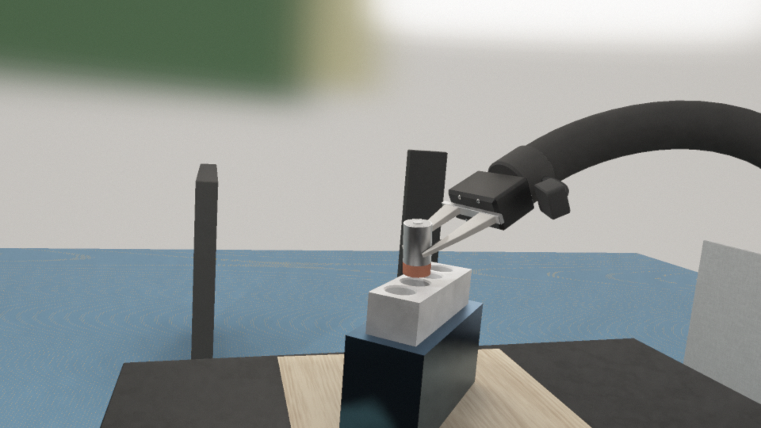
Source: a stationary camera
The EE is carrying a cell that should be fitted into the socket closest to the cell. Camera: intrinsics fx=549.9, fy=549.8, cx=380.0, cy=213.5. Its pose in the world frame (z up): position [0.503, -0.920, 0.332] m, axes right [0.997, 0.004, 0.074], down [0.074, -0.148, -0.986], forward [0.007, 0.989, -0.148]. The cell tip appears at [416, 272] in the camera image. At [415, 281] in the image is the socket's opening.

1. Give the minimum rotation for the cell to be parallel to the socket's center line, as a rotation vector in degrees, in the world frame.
[-7, 4, 0]

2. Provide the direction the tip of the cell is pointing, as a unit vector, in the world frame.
[0.07, 0.12, -0.99]

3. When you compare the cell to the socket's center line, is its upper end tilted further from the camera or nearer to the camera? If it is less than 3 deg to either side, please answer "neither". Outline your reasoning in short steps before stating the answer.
If it were straight, the cell would be seen about 76° from end-on
It's seen about 68° from end-on
Its upper end leans 76 - 68 = 8° nearer to the camera, so its tip points further from the camera
Answer: Nearer

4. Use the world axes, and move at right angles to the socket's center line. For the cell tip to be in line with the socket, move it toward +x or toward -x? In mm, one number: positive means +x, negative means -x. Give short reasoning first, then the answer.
Move to the right ≈ -0.6 mm, along [1.00, -0.08, 0.00]
Move further from the camera ≈ 0.9 mm, along [0.08, 1.00, 0.00]
x: -0.6 × 1.0 + 0.9 × 0.08 = -0.5 mm
Answer: -0.5

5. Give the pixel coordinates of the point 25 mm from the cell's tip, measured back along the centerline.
[417, 252]

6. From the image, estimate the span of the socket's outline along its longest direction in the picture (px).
29 px

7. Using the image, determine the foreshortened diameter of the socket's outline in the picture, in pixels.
8 px

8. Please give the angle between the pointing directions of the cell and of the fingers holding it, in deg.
69 deg

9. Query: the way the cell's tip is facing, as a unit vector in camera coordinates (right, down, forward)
[-0.01, 0.96, 0.27]

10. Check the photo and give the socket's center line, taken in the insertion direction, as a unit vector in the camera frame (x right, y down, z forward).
[-0.07, 0.99, 0.15]

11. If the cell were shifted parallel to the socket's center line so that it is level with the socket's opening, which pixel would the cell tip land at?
[415, 282]

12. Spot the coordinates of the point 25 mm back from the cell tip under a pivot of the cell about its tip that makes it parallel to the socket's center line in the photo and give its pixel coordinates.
[418, 252]

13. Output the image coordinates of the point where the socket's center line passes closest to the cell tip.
[416, 272]
